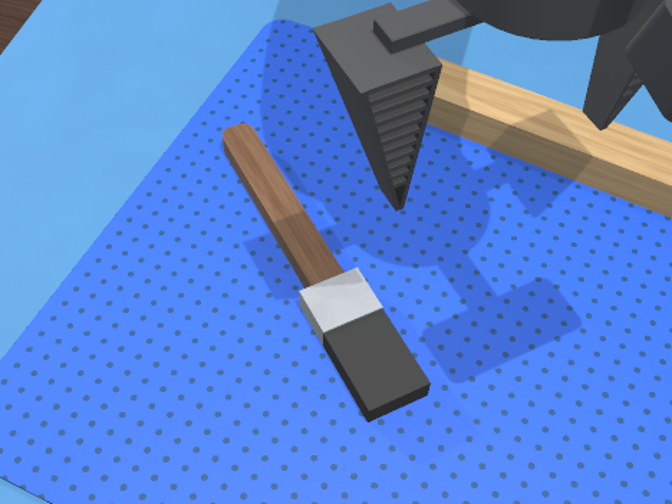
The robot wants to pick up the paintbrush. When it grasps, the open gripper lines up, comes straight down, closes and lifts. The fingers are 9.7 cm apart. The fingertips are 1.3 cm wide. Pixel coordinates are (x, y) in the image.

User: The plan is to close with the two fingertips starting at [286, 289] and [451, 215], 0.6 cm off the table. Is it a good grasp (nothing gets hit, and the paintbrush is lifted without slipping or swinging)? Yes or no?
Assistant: Yes
